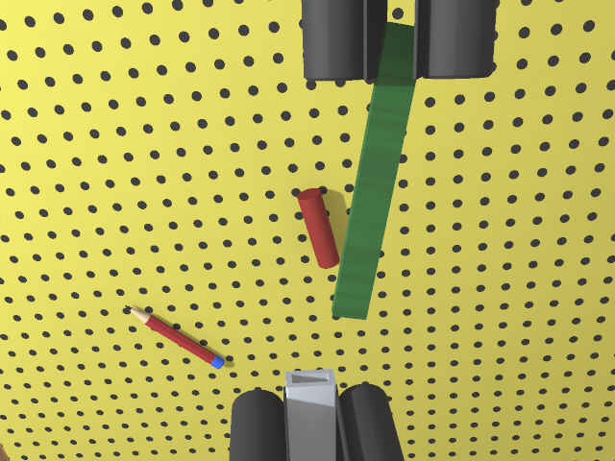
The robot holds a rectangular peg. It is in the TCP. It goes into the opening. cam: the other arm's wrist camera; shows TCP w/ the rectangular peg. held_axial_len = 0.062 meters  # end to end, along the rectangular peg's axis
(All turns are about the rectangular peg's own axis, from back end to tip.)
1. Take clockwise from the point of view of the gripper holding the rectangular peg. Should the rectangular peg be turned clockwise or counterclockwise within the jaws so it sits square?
Clockwise
